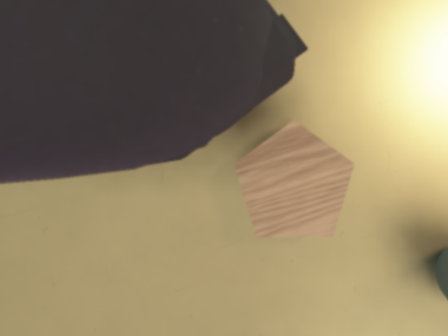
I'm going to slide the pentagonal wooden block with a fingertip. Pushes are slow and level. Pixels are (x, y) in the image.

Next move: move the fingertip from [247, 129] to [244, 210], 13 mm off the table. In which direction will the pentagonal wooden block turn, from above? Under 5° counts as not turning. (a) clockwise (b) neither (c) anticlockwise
c
